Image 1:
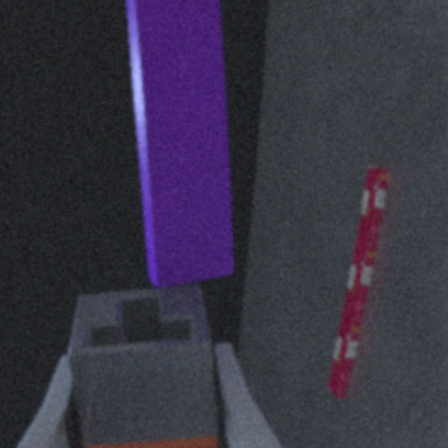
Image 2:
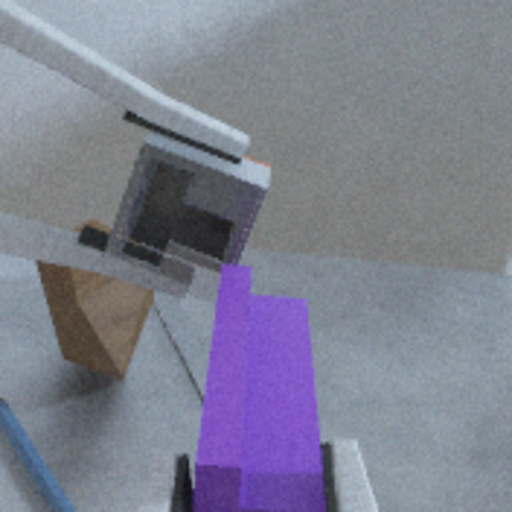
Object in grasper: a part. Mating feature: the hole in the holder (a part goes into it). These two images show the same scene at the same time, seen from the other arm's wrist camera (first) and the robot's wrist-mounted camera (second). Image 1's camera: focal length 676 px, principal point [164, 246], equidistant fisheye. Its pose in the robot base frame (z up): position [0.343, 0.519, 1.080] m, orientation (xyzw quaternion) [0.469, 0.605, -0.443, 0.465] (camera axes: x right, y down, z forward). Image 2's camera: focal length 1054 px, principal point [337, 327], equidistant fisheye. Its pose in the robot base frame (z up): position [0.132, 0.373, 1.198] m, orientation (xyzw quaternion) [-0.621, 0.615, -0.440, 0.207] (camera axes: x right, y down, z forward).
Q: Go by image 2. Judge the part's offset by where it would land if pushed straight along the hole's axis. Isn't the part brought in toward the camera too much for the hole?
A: No
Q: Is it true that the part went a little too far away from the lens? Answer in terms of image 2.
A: Yes
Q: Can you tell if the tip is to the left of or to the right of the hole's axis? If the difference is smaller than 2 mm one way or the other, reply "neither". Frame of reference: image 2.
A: Right
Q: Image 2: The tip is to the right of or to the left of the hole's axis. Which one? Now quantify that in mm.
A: Right, 28.0 mm
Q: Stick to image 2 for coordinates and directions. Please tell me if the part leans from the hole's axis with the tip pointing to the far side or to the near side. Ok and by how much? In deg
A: Near side, 1°
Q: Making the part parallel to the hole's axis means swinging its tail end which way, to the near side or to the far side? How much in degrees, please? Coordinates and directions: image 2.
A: Near side, 1°
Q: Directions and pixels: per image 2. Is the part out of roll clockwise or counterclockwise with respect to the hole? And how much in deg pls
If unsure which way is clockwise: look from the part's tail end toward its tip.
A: Counterclockwise, 17°
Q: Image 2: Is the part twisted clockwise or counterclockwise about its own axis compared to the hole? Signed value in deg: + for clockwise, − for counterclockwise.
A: -17
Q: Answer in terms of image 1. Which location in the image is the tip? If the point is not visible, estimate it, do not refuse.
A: [182, 267]
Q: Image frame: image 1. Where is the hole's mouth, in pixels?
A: [139, 316]
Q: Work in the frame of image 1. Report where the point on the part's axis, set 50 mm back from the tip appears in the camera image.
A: [172, 113]
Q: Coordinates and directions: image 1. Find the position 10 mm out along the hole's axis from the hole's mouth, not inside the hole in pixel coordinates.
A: [135, 285]
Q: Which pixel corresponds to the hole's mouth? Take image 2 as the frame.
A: [182, 225]
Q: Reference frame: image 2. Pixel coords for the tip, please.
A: [262, 308]
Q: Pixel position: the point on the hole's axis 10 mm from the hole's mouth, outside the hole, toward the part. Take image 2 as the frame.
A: [178, 234]
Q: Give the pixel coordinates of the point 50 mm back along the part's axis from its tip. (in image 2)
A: [261, 379]
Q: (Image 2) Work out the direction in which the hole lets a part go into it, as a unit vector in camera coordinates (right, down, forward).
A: [-0.03, -0.34, 0.94]
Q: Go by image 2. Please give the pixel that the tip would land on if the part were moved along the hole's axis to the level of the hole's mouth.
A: [262, 307]
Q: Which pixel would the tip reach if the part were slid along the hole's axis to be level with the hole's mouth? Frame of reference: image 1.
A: [182, 271]
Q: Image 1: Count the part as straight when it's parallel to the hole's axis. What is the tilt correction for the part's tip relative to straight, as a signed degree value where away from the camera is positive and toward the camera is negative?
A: +2°
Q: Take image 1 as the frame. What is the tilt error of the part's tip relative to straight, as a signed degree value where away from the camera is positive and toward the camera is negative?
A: -2°
